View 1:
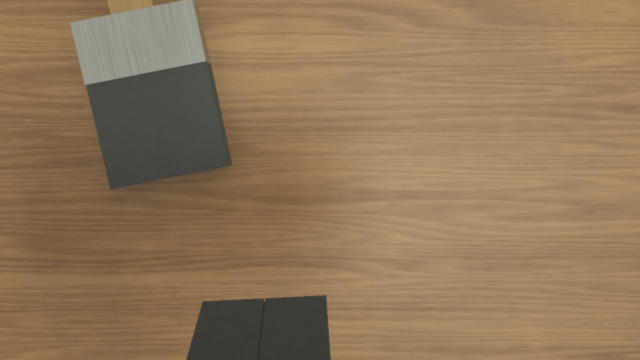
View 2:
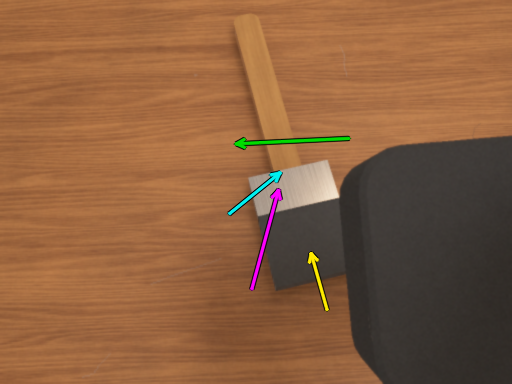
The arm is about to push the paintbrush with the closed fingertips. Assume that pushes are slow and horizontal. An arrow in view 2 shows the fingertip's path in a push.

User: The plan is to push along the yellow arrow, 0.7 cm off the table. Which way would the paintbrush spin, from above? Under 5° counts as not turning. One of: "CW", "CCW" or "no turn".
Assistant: no turn
